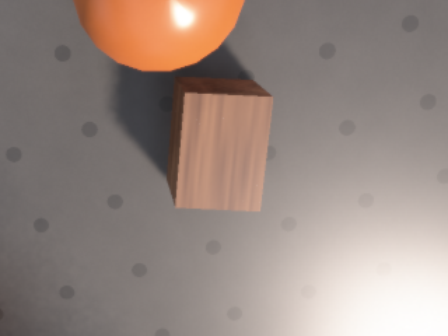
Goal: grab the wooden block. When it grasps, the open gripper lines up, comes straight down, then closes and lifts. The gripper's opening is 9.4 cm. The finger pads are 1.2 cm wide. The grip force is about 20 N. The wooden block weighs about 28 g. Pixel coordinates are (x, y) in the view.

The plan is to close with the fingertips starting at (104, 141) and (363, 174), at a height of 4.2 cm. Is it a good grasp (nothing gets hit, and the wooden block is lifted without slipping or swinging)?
No.
